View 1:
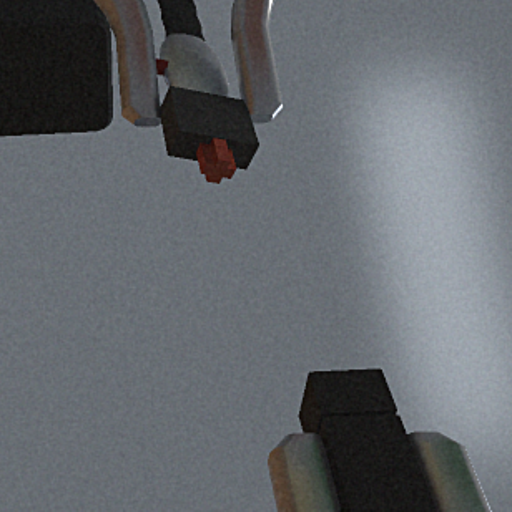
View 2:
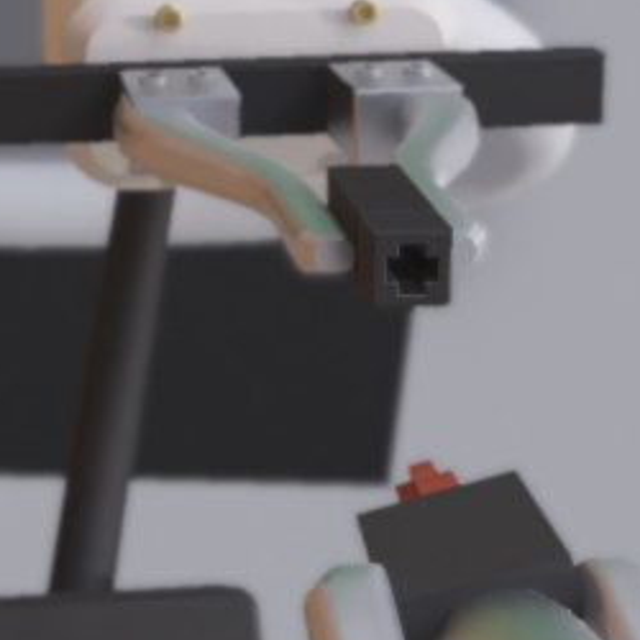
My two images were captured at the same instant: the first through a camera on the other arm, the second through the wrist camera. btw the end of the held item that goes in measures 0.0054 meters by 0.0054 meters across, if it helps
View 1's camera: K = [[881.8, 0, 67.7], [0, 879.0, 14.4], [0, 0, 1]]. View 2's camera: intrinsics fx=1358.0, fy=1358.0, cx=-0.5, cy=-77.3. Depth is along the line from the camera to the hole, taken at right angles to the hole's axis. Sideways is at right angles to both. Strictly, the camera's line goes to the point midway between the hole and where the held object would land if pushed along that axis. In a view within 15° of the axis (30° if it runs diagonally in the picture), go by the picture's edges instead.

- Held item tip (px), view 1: [218, 171]
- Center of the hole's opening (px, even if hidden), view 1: [338, 390]
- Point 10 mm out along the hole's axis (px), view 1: [316, 326]
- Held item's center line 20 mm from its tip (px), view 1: [199, 93]
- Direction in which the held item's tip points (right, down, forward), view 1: [0.04, 0.57, -0.82]
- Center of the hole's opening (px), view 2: [411, 270]
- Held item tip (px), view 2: [425, 487]
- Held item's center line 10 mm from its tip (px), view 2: [462, 557]
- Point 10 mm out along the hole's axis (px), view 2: [438, 307]
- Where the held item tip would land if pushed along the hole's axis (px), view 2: [331, 309]
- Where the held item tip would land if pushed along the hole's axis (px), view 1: [273, 371]
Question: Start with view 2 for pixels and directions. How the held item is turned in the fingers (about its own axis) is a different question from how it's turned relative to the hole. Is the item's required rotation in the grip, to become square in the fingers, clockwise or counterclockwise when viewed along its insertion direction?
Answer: Clockwise
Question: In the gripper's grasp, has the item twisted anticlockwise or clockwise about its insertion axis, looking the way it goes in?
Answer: Anticlockwise
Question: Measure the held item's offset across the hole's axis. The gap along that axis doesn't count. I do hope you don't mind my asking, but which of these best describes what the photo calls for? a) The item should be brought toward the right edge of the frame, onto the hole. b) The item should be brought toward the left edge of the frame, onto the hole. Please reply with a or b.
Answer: a
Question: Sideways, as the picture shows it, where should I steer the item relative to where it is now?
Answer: Further right
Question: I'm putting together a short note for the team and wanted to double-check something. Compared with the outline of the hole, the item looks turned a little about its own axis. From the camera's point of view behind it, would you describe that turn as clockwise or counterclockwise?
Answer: Counterclockwise
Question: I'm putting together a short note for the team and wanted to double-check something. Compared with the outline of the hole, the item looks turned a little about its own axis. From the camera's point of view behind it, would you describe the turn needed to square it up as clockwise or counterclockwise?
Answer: Clockwise
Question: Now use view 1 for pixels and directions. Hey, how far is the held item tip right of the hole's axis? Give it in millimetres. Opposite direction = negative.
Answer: -7
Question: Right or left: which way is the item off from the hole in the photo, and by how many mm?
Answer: Left, 7 mm
